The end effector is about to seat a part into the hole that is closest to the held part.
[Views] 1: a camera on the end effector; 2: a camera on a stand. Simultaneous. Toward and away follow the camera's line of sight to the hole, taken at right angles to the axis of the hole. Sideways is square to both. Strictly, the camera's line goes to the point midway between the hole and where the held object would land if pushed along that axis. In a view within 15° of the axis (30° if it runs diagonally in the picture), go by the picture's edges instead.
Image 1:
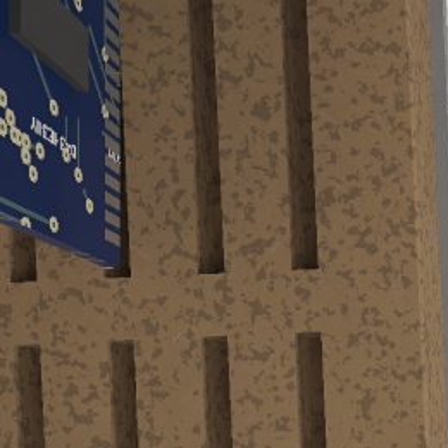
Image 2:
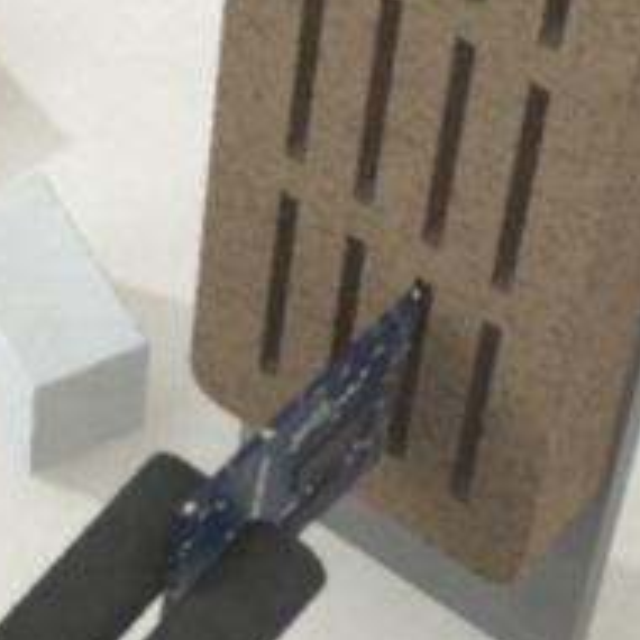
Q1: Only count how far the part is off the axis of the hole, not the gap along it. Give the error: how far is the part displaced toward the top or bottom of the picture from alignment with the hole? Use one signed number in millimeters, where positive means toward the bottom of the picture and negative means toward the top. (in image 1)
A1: -0.8 mm

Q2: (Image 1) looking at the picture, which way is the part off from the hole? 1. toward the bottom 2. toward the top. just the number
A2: 2

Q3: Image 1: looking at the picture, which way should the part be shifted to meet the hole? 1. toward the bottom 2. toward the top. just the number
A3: 1

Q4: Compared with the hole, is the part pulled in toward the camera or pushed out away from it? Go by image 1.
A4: Pulled in

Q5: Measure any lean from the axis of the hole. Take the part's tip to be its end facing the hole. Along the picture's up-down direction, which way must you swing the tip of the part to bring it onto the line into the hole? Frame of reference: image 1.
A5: Upward

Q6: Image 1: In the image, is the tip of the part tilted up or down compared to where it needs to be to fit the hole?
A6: down

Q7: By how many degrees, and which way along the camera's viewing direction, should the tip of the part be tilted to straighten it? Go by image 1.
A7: 3° toward the camera

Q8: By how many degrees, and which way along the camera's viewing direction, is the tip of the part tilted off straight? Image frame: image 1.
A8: 3° away from the camera

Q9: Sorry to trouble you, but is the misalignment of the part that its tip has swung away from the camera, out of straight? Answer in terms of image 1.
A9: Yes

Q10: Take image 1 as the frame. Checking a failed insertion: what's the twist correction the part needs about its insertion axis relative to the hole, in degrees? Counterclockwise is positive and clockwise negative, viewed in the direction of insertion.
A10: 3°
